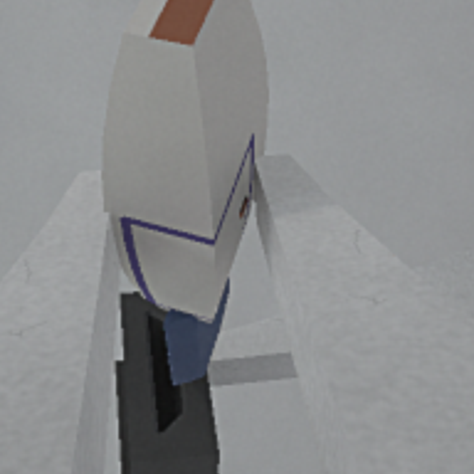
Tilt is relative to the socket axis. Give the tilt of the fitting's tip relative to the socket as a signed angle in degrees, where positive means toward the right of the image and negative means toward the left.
+3°

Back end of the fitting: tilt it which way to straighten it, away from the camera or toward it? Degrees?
Away from the camera, 6°

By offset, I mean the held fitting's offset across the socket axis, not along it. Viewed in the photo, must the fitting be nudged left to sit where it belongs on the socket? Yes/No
Yes

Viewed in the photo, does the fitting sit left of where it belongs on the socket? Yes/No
No

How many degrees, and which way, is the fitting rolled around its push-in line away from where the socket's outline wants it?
25° clockwise.

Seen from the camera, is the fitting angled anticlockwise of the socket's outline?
No

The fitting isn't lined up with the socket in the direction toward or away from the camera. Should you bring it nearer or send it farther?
Nearer

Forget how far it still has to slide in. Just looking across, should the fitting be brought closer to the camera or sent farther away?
closer

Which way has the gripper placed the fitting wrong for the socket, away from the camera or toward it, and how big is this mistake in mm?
Away from the camera, 2.3 mm.
